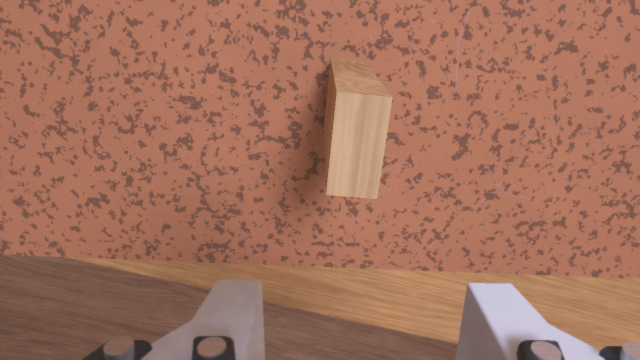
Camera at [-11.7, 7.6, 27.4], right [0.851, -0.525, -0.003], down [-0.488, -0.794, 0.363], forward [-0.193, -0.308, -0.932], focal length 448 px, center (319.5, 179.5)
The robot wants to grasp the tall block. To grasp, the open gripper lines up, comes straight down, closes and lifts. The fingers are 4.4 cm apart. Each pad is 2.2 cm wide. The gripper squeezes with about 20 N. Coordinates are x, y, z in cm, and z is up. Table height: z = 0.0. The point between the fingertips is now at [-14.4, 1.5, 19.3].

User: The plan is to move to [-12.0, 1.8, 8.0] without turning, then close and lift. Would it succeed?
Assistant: No.

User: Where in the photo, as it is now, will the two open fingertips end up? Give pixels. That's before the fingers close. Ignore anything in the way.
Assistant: [334, 128] and [433, 129]
